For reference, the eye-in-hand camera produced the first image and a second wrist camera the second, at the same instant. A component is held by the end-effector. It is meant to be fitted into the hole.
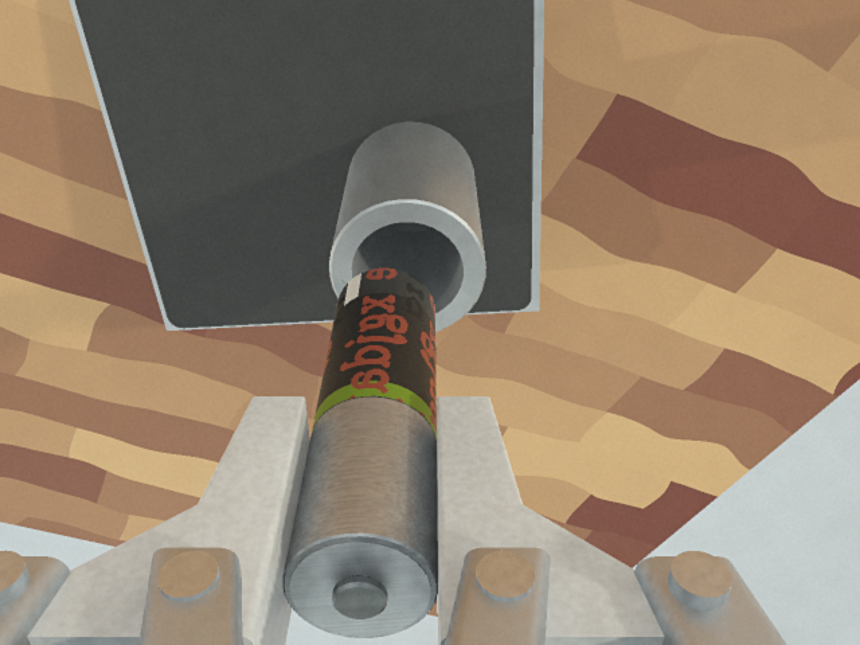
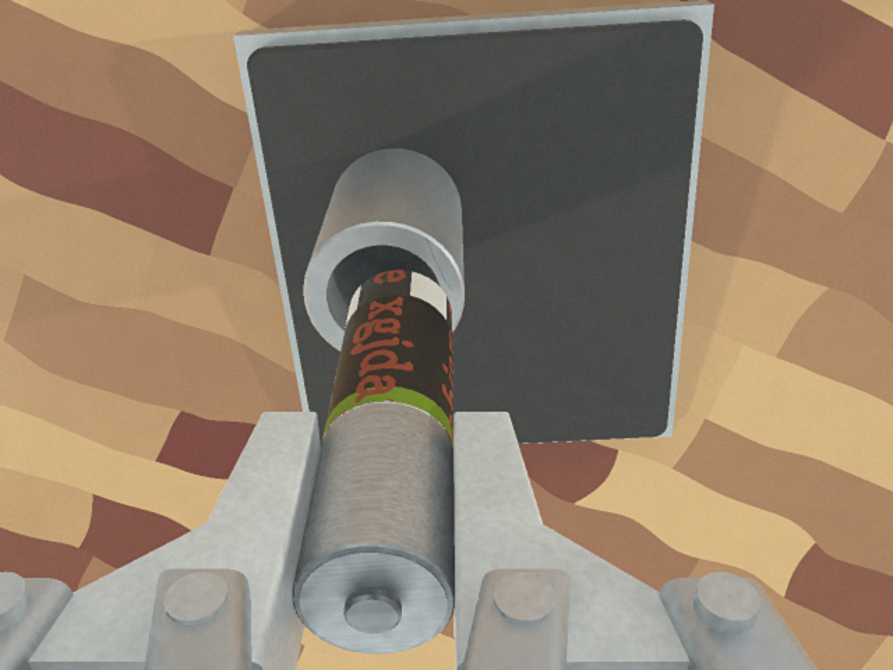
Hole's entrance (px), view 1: [407, 272]
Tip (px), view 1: [386, 310]
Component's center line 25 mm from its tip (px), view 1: [376, 418]
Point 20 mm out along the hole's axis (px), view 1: [404, 347]
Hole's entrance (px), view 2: [384, 297]
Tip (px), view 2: [400, 314]
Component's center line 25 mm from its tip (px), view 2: [390, 426]
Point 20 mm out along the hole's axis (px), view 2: [373, 370]
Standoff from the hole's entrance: 8.1 mm
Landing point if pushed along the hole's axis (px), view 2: [403, 287]
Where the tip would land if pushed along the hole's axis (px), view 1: [388, 282]
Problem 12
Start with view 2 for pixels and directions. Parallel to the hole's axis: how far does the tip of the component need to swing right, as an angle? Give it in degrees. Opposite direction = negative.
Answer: 0
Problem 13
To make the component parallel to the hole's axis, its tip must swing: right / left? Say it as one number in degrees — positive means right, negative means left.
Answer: 0
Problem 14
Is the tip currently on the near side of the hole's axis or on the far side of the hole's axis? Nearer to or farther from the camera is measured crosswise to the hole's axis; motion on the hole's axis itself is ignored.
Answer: Near side
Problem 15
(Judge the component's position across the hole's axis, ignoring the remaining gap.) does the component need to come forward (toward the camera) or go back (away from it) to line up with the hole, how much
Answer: back, 2.1 mm
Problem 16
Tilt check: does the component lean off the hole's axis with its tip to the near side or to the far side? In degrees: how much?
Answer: 1° to the near side
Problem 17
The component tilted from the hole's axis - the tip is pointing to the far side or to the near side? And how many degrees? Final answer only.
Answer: 1° to the near side
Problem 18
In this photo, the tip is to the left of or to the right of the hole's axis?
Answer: Right
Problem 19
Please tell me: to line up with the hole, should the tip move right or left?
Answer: Left
